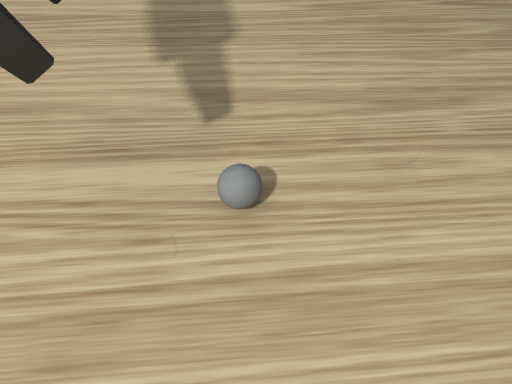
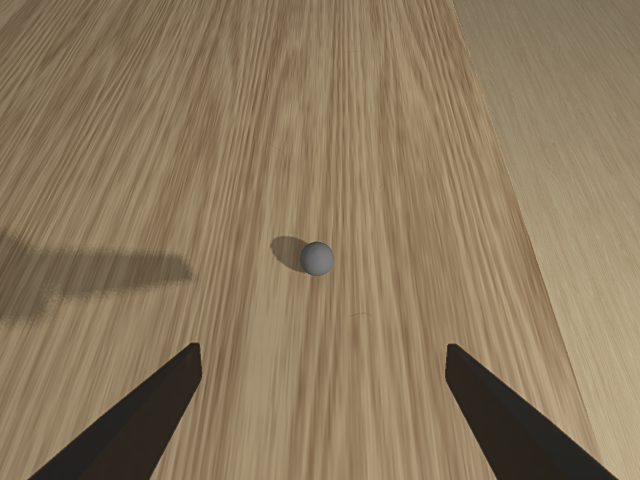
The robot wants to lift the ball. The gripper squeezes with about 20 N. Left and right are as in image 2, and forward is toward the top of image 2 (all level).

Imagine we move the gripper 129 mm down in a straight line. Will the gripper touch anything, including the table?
Yes.
